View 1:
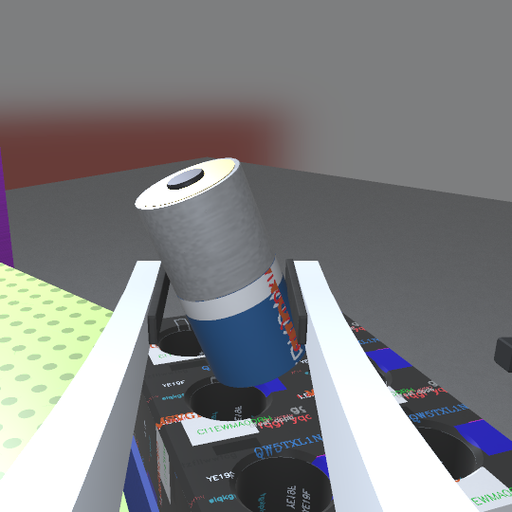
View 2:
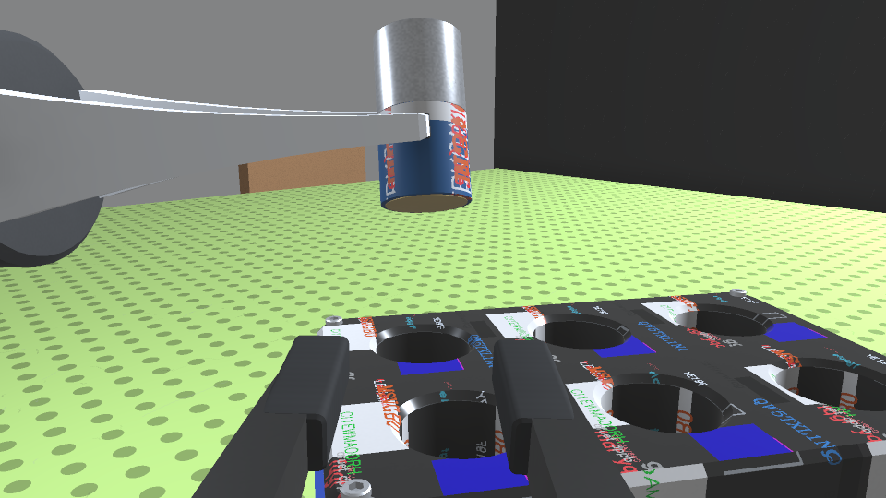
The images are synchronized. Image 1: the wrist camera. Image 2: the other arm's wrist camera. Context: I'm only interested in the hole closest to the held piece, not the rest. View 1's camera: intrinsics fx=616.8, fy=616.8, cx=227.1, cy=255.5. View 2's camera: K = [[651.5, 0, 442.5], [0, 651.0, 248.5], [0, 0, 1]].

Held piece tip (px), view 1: (260, 355)
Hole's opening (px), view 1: (284, 481)
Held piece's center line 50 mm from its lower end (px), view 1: (186, 181)
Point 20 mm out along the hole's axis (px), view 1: (286, 418)
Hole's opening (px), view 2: (423, 342)
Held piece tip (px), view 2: (426, 204)
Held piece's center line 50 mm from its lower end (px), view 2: (417, 38)
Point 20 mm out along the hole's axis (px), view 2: (422, 275)
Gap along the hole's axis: 39 mm
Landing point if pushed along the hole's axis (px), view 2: (427, 333)
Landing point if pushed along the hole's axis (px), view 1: (258, 480)

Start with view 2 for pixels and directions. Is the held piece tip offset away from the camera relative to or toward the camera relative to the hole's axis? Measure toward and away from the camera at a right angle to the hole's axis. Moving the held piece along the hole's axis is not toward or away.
Away

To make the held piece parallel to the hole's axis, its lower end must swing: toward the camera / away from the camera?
Away

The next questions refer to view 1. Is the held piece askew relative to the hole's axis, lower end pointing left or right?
Right
